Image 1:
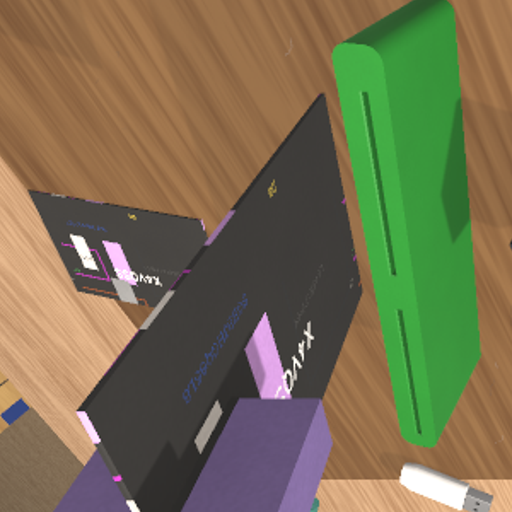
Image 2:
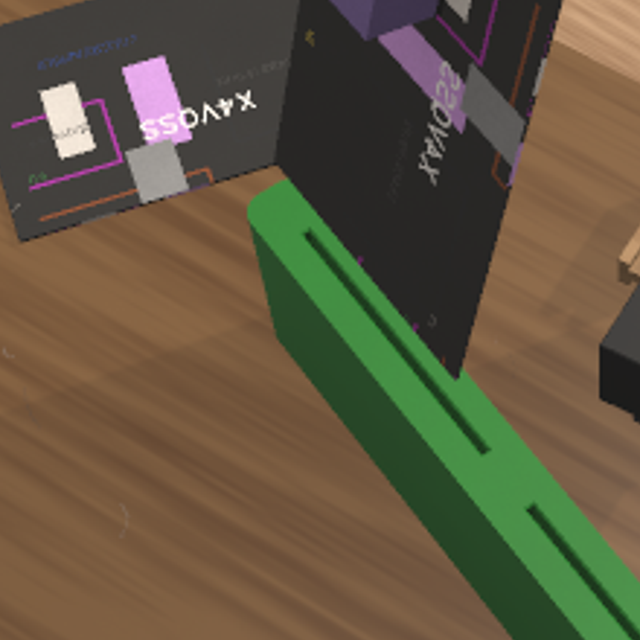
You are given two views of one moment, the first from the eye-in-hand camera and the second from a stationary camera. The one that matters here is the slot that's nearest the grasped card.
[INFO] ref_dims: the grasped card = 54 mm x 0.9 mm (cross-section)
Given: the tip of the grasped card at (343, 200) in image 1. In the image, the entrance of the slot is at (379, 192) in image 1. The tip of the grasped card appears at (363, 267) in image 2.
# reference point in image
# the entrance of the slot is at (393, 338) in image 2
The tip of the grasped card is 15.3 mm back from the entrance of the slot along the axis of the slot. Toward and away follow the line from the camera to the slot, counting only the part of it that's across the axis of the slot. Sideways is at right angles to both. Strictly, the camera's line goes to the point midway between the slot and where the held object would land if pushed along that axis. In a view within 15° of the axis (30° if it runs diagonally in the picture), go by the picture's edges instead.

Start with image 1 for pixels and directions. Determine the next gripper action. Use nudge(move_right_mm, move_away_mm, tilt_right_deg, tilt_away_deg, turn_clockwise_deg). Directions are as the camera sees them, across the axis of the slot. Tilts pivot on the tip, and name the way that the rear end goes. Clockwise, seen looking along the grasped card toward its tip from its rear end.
nudge(4.6, 4.4, -11, 11, 0)
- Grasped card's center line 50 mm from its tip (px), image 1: (266, 353)
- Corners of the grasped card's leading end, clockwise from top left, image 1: (321, 98), (326, 98), (362, 286), (358, 286)
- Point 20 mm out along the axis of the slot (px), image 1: (338, 234)
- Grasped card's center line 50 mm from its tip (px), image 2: (408, 54)
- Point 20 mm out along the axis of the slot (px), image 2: (383, 278)
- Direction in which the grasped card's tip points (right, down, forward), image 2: [-0.22, 0.64, 0.74]
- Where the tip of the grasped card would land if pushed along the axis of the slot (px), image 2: (371, 313)
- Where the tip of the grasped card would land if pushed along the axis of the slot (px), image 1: (375, 170)

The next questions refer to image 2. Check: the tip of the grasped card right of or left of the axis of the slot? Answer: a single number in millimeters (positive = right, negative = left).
-3

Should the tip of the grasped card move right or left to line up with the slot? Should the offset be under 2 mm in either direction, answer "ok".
Right
